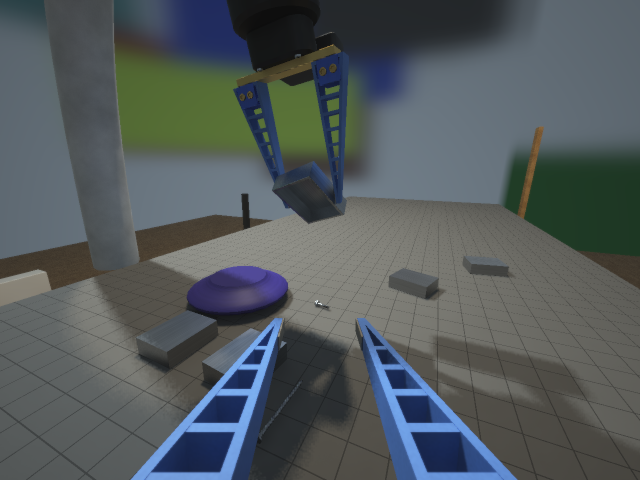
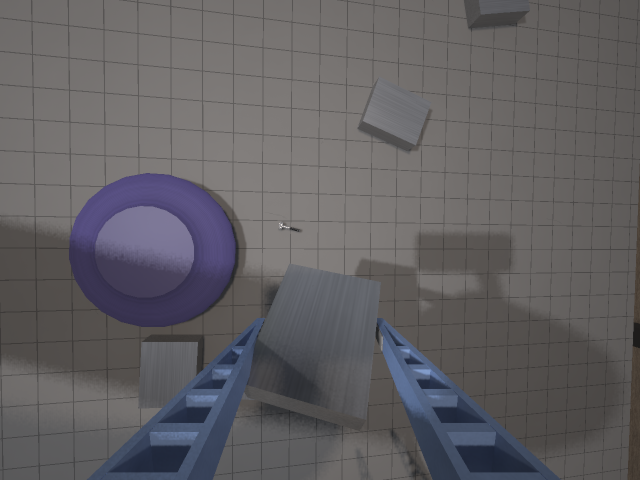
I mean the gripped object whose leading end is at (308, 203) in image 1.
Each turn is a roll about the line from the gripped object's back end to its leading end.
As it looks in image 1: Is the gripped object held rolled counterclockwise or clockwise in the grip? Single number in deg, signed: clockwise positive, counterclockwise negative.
-14
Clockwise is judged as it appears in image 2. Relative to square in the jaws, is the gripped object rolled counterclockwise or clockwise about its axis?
Clockwise
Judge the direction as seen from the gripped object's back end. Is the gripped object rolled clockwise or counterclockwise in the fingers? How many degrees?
Clockwise, 14°
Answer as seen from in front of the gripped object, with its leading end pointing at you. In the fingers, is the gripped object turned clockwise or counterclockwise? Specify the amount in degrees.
Counterclockwise, 14°
